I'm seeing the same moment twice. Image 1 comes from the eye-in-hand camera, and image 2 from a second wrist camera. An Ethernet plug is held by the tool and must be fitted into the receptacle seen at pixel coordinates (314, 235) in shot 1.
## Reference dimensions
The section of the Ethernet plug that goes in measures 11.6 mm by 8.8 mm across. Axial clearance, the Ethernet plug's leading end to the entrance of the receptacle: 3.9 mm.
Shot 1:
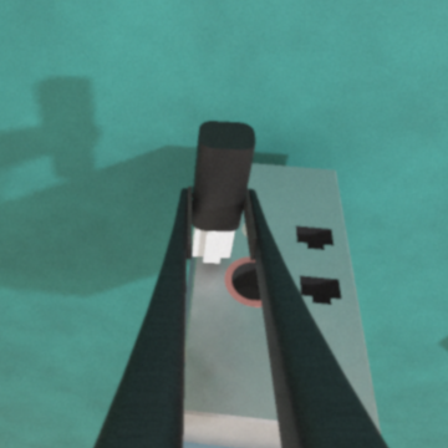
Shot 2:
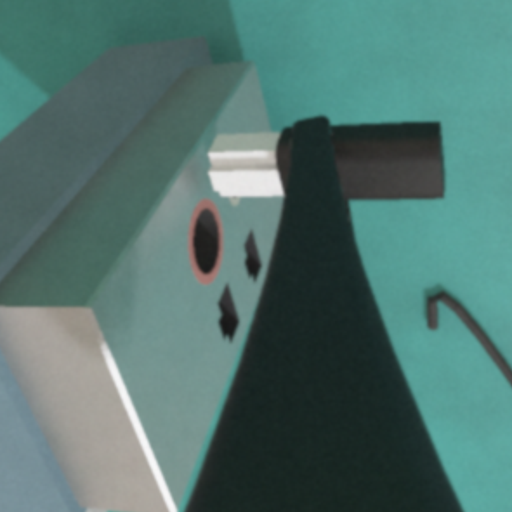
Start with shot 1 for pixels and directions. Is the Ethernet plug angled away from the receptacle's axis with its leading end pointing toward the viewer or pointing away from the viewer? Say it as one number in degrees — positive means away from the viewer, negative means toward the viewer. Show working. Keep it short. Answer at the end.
If it were straight, the Ethernet plug would be seen about 37° from end-on
It's seen about 38° from end-on
Its tail end leans 38 - 37 = 1° away from the viewer, so its leading end points toward the viewer
=> -1

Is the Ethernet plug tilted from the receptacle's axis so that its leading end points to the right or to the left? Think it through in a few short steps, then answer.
Leading end at (210, 248)
30 mm back along its center line: (220, 182)
If it were straight, that would be at (216, 182)
The difference has a component of 4.1 px to the right
At about 3.58 px/mm, that's 4.1 / 3.58 = 1.1 mm
Its tail end leans asin(1.1 / 30) = 2° that way, so its leading end points to the left
=> Left

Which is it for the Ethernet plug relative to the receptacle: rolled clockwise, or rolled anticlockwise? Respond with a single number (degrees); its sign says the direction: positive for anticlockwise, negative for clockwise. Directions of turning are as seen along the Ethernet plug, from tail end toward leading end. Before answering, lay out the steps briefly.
Across its leading end, its midline runs from (192, 248) to (228, 249)
Matched to the receptacle, that would run from (192, 246) to (228, 251)
So it's rolled about 5° anticlockwise
=> 5

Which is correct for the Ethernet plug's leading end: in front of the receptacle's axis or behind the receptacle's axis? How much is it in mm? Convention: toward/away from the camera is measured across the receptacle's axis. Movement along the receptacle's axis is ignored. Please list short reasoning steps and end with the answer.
Shot 1: leading end at (210, 248), receptacle at (314, 235)
Shot 2: leading end at (218, 165), receptacle at (253, 255)
Let g be the gap along the axis, d the offset away from shot 1's camera, and s the offset to the right in shot 1
s ≈ -32.1 mm
In shot 1 it looks -14.2 mm out along the axis: 0.66 g + 0.74 d + 0.1 s = -14.2
In shot 2 it looks -7.4 mm out along the axis: 0.94 g + 0.31 d + 0.17 s = -7.4
Solving: g = 4.0 mm, d = -18.4 mm
=> 18.4 mm in front
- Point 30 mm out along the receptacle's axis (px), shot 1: (333, 171)
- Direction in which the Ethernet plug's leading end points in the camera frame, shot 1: [-0.06, 0.74, 0.67]
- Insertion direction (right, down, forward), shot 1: [-0.02, 0.74, 0.68]
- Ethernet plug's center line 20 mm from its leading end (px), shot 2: (308, 163)
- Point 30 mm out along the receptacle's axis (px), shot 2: (369, 254)
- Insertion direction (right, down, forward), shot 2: [-0.95, 0.08, 0.31]
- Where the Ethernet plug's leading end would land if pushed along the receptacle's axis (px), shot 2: (202, 166)
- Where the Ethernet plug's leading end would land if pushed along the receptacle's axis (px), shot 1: (210, 256)
